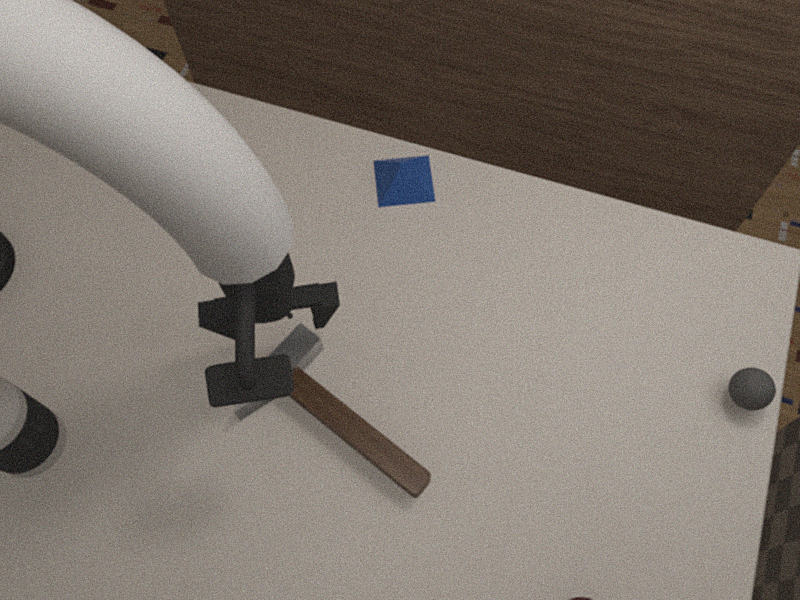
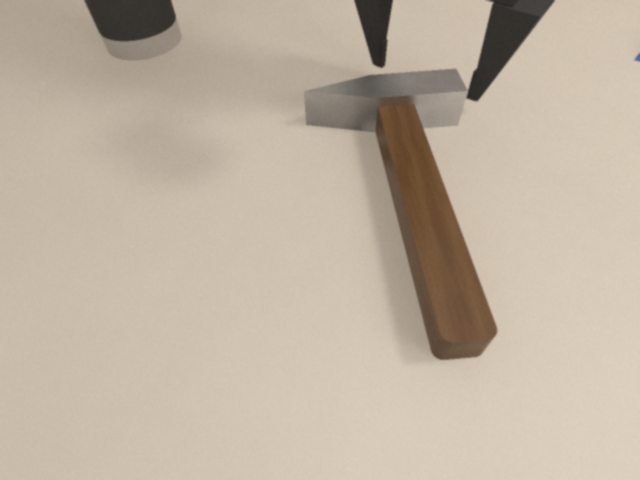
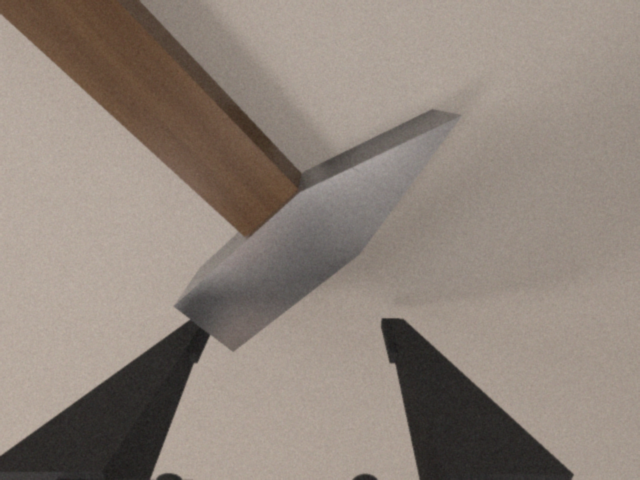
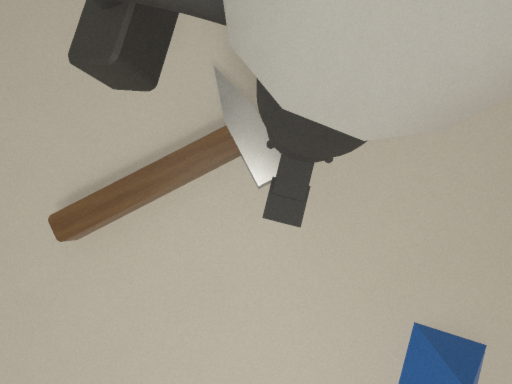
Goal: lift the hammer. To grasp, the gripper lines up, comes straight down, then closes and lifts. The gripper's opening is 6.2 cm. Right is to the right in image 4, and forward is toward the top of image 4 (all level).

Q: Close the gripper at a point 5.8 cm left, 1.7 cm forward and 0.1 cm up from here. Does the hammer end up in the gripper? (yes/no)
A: no
